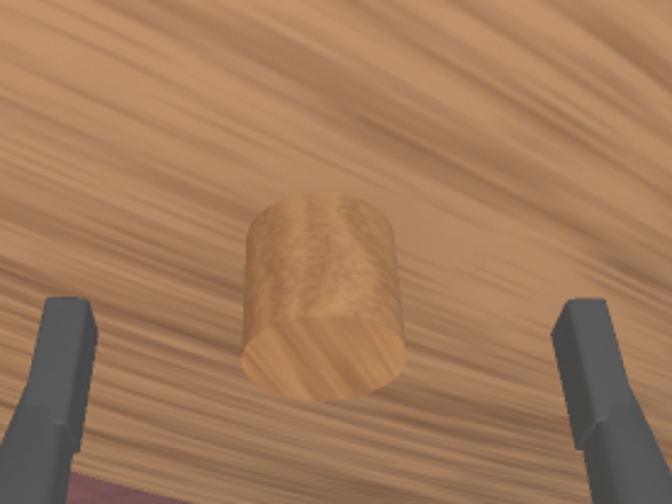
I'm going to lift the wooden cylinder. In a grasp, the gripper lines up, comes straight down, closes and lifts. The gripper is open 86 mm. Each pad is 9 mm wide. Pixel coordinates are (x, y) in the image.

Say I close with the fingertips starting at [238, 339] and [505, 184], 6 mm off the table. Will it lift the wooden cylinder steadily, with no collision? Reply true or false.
true
